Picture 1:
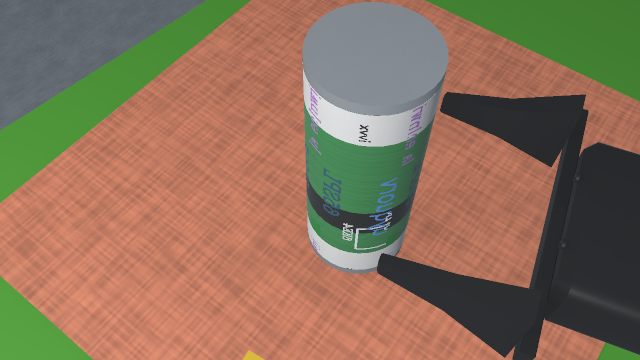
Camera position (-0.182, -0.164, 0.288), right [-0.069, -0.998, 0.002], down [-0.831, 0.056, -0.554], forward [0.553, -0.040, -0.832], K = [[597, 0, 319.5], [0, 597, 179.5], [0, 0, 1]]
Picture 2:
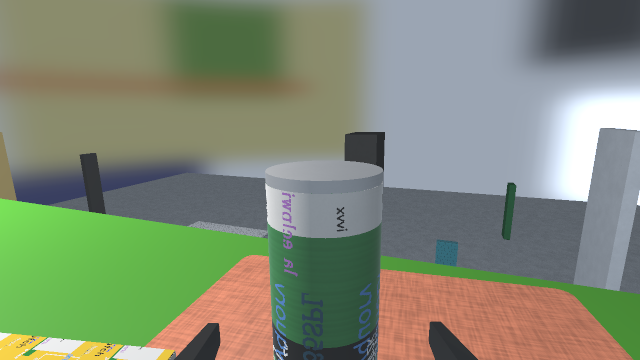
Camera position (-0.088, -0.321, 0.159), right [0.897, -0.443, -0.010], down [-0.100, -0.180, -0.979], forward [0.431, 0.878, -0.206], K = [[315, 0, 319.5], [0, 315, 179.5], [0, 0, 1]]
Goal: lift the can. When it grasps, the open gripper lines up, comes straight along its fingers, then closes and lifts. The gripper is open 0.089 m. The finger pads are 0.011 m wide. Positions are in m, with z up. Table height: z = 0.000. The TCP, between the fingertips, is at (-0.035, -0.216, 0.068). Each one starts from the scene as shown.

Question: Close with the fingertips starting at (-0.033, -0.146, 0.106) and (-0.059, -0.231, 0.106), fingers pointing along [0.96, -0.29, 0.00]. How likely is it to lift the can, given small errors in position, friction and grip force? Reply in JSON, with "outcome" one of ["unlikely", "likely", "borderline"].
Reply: {"outcome": "unlikely"}

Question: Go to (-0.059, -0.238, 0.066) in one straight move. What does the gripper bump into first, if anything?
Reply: Nothing

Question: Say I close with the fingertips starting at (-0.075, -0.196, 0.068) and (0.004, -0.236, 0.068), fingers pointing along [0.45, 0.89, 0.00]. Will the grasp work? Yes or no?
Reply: No

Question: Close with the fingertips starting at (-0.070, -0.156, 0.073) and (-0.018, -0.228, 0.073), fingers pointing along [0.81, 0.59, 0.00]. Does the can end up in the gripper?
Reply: No

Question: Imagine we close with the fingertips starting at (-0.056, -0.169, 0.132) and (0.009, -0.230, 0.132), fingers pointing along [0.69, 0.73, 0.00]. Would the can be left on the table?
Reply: No.

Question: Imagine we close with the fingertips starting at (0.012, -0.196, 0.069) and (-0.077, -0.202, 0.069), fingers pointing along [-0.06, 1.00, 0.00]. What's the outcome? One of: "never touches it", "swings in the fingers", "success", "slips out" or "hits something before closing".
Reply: success

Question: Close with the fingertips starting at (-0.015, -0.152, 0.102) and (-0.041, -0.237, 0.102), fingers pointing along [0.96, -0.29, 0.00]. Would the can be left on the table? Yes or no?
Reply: No

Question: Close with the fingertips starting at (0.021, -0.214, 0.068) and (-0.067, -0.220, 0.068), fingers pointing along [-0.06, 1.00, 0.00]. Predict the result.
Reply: It slips out as the fingers close.
